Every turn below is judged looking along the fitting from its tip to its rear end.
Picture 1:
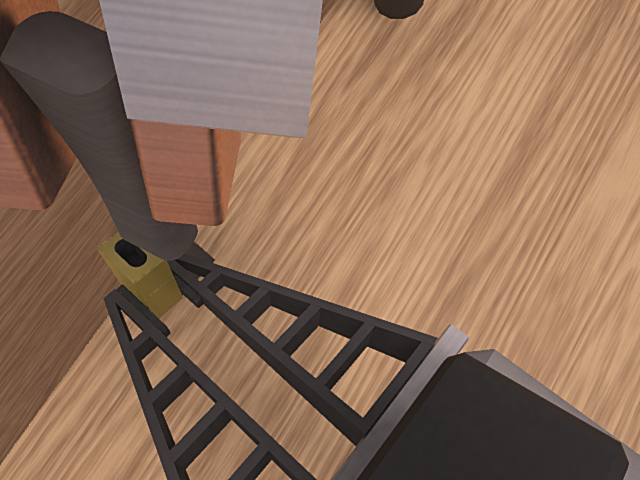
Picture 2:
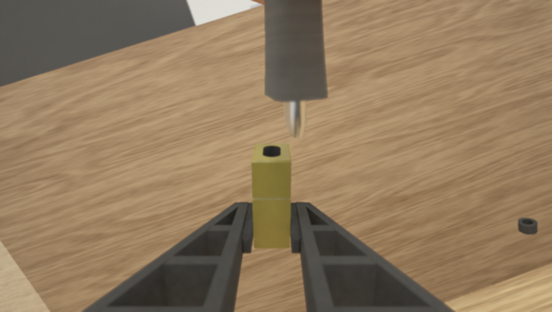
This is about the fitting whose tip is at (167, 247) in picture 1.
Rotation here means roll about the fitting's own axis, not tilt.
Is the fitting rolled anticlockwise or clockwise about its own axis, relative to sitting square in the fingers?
Anticlockwise

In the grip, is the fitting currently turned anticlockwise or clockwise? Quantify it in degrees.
25° anticlockwise
